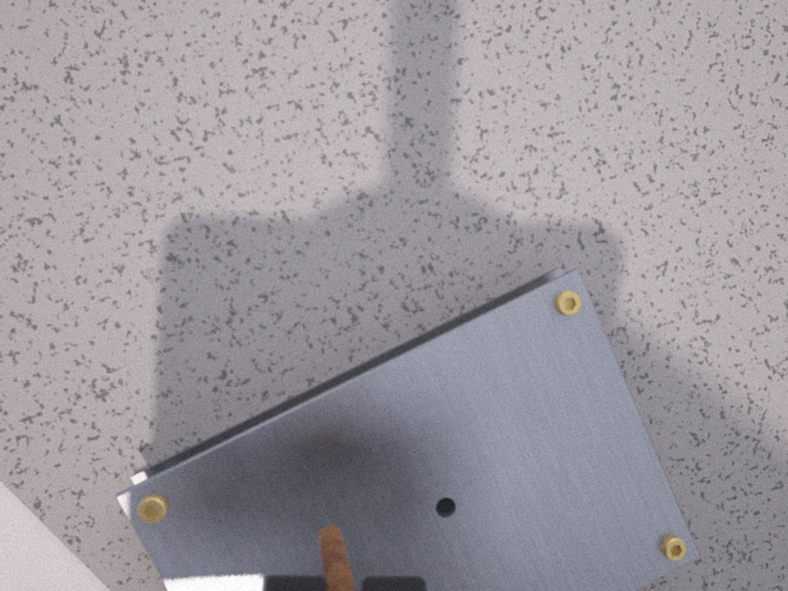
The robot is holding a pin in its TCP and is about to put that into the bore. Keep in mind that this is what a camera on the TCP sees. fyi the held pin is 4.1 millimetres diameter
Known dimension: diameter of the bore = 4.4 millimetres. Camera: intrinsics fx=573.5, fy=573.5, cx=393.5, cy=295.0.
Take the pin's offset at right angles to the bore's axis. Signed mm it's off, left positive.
22.3 mm
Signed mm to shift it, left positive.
-22.3 mm
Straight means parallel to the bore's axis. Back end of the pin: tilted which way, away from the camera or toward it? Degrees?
Away from the camera, 3°
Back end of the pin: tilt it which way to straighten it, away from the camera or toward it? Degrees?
Toward the camera, 3°
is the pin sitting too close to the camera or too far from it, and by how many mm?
too close to the camera, 11.9 mm
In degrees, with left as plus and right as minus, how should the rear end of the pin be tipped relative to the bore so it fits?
+4°
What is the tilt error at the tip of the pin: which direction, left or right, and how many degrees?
Left, 4°
